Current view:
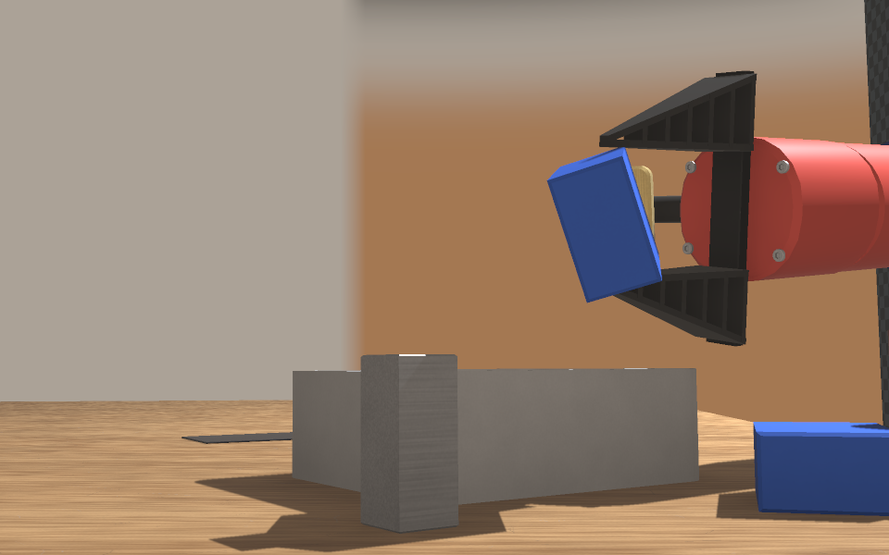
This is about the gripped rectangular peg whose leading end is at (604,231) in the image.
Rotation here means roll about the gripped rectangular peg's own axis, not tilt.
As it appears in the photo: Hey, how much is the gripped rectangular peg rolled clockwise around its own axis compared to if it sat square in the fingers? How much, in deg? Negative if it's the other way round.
-18.8
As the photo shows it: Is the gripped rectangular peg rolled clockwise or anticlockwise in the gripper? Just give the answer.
Anticlockwise
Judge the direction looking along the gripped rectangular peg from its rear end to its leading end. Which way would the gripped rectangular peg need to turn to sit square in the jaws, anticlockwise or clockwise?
Anticlockwise
